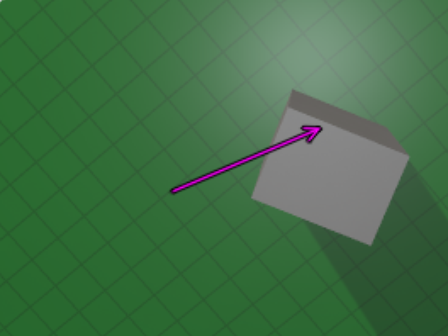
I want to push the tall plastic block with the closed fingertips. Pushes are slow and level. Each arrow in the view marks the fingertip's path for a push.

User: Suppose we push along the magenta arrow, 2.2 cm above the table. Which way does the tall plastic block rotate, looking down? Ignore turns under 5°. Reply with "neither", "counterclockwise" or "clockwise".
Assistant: clockwise
